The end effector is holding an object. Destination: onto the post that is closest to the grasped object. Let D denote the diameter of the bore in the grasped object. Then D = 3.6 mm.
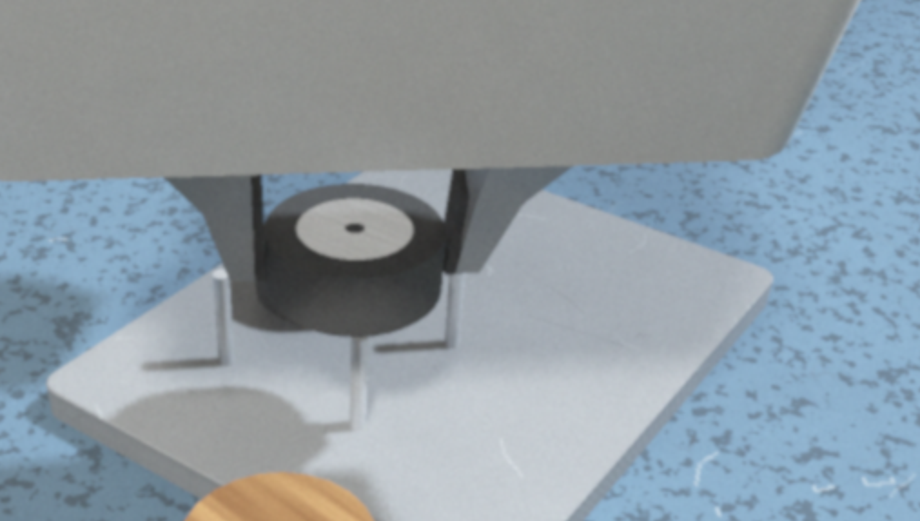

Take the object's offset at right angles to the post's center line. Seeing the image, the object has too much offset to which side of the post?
The left
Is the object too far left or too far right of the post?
left
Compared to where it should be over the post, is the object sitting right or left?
left
